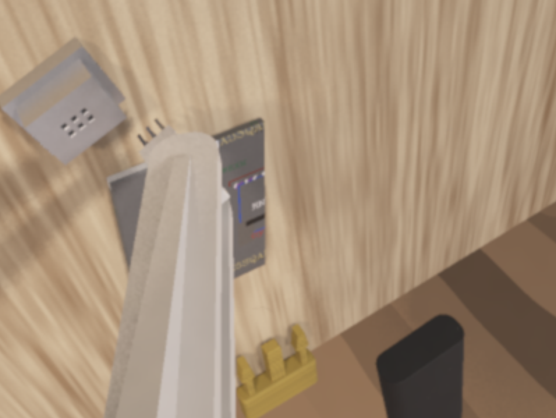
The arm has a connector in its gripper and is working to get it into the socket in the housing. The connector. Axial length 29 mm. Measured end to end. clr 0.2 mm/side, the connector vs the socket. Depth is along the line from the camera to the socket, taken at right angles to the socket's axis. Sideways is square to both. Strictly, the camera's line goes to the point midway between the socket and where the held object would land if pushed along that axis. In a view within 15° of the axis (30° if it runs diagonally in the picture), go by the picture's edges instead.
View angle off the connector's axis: 36°

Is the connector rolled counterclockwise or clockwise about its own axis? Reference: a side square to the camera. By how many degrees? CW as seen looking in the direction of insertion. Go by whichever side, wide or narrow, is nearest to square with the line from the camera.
Counterclockwise, 7°
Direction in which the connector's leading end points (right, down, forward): [-0.40, -0.47, 0.79]
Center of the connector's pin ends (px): [150, 131]

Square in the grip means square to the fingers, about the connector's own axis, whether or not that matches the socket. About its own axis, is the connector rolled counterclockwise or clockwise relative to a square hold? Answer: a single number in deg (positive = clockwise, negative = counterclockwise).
-24

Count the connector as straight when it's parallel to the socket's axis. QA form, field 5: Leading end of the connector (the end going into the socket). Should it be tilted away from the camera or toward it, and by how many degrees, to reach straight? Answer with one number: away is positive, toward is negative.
-8°

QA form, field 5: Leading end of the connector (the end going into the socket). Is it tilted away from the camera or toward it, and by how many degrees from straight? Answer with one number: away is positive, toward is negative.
8°

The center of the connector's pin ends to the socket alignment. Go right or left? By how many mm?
Left, 12 mm

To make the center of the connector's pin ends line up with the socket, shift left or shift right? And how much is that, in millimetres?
Left, 12 mm
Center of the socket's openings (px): [77, 122]

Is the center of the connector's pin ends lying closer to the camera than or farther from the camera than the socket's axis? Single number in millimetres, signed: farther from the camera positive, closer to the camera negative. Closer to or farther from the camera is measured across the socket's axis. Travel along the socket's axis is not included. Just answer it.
12

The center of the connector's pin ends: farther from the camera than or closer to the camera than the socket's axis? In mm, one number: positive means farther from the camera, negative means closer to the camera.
12
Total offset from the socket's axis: 17 mm
